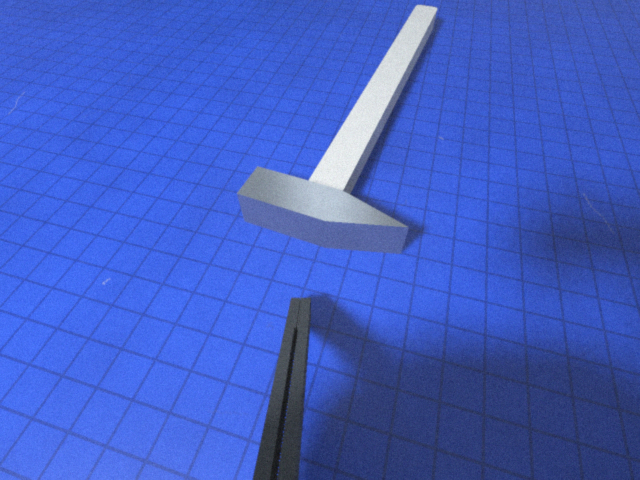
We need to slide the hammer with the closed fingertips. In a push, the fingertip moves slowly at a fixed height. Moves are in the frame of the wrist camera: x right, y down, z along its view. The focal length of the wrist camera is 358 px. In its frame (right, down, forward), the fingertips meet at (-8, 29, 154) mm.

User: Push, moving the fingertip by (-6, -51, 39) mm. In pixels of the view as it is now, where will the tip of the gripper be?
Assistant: (294, 198)

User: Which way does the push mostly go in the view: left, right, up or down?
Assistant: up

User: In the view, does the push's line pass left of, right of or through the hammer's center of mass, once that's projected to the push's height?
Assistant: Left of it

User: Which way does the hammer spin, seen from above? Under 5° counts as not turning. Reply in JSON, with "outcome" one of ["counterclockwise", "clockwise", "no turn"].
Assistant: {"outcome": "clockwise"}
